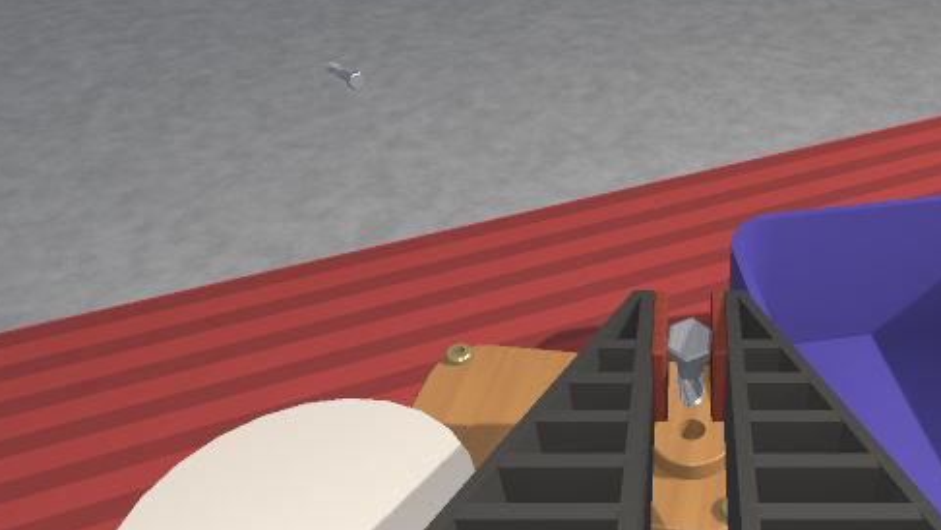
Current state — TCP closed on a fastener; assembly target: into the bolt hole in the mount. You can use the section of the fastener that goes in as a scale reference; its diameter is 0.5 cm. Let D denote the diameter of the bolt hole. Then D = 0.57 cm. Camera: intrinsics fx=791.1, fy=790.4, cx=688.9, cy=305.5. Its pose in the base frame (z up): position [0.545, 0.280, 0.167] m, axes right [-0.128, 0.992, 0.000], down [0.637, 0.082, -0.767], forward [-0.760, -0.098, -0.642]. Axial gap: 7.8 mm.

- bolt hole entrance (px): (691, 429)
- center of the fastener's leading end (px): (691, 396)
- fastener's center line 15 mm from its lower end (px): (690, 363)
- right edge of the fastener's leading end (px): (703, 396)
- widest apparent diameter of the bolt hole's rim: 27 px
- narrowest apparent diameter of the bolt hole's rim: 21 px
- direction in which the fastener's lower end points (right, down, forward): [0.02, 0.50, 0.86]
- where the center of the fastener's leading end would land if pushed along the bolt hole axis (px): (691, 422)

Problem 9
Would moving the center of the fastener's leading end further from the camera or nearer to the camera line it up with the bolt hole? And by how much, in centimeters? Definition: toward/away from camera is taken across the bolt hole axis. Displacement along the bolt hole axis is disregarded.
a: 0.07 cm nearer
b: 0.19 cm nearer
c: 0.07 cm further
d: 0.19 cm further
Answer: b

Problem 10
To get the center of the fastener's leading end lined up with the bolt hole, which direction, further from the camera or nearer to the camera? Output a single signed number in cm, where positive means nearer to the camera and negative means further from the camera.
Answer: 0.19

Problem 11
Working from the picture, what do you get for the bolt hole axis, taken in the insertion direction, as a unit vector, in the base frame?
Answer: [0.00, 0.00, -1.00]

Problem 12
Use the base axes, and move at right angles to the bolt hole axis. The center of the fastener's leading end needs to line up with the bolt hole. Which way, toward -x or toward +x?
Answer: +x

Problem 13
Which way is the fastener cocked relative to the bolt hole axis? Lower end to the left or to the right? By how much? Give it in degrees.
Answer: 1° right

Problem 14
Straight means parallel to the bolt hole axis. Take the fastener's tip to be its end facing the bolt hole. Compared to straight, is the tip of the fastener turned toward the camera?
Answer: No

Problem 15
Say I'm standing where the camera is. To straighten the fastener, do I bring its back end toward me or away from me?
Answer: Away

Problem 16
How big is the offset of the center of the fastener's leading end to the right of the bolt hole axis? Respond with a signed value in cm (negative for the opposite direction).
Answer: -0.01

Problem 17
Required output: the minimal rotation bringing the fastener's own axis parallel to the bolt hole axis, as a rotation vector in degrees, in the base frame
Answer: [2, -20, 0]
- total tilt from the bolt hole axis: 20°
